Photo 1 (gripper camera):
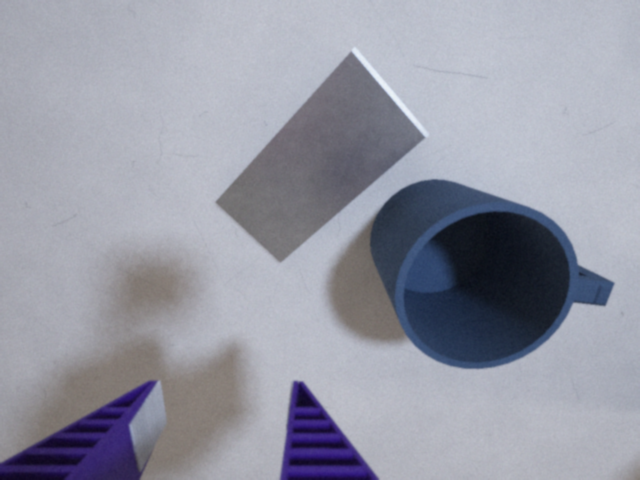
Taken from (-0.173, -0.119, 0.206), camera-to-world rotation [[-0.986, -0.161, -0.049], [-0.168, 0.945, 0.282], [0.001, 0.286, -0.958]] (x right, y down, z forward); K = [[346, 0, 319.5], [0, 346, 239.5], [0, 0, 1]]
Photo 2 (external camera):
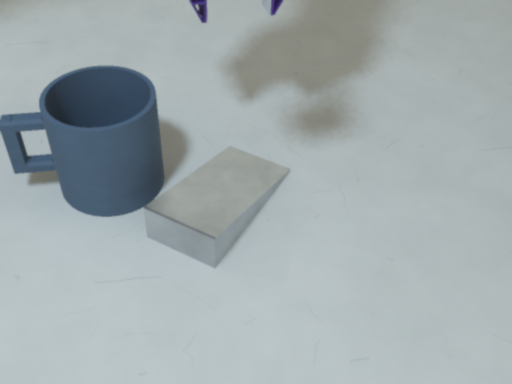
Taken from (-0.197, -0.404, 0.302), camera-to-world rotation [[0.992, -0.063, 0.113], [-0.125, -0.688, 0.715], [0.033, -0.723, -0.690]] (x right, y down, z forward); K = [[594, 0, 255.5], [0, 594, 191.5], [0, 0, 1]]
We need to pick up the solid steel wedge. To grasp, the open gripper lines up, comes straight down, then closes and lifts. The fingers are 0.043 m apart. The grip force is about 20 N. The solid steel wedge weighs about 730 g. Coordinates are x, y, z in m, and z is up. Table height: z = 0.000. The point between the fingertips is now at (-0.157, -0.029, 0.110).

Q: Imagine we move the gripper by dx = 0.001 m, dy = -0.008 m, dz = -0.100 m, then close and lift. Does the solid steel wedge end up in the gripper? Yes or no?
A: No

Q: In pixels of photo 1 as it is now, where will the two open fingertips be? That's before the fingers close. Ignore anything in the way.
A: (233, 269) and (304, 269)

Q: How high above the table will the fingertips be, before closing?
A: 0.010 m

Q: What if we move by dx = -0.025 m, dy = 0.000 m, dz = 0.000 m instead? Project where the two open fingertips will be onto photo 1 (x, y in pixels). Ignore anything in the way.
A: (239, 412) and (365, 412)

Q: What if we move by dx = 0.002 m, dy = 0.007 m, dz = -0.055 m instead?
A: (208, 330) and (294, 330)

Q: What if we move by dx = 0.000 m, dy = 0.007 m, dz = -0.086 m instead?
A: (227, 302) and (301, 302)

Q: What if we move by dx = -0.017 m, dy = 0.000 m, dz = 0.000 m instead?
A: (213, 408) and (340, 409)

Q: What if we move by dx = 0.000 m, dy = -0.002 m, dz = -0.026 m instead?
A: (192, 350) and (297, 350)

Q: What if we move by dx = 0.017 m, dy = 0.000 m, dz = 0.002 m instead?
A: (109, 400) and (240, 400)

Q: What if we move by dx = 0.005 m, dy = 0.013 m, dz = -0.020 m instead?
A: (172, 389) and (279, 389)
